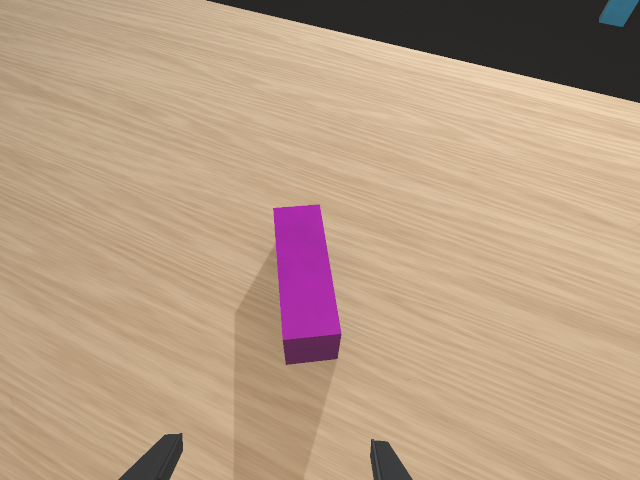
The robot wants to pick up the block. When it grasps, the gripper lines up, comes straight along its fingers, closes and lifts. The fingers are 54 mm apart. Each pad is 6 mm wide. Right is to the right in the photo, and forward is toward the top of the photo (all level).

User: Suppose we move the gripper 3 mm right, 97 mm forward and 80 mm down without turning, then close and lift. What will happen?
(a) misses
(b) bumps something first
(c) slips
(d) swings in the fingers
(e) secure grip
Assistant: e

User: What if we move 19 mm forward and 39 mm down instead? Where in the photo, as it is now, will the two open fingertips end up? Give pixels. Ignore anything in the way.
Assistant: (217, 408) and (354, 413)
